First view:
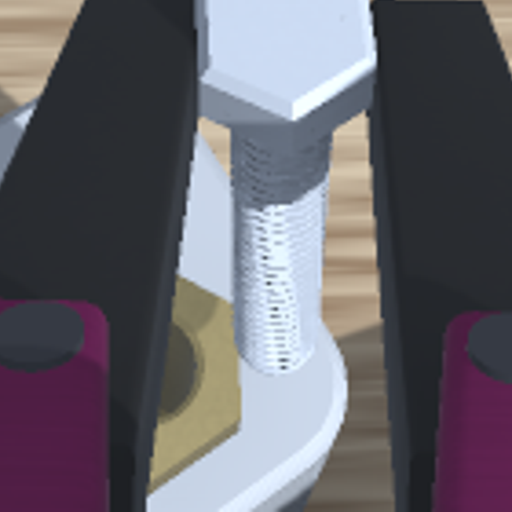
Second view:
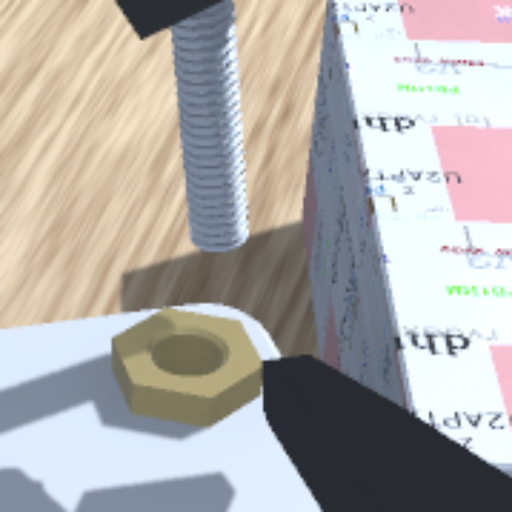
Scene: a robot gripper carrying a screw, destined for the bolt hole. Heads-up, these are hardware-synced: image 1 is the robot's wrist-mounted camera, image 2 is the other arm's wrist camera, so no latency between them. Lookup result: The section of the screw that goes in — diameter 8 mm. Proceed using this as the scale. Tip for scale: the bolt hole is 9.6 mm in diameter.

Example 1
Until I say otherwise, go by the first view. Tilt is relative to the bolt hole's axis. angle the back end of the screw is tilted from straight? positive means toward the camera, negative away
-6°

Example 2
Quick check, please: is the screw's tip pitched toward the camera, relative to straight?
Yes

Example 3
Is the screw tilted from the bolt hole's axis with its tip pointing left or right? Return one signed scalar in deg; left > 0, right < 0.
-5

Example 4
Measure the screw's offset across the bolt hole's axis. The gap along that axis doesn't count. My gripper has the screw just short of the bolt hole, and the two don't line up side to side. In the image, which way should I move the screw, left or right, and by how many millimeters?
Left, 11.3 mm
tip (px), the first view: x=275, y=333
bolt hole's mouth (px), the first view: x=147, y=365
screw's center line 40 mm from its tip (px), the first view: x=282, y=97
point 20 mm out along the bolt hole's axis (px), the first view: x=154, y=294
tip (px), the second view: x=219, y=236
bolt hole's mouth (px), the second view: x=187, y=351
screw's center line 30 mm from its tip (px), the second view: x=203, y=29
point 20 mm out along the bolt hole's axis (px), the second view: x=196, y=220
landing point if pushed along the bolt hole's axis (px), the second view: x=213, y=305
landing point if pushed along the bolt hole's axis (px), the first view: x=265, y=369

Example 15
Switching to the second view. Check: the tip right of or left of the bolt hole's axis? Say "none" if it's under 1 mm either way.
right

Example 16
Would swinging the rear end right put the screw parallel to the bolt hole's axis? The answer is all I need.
yes
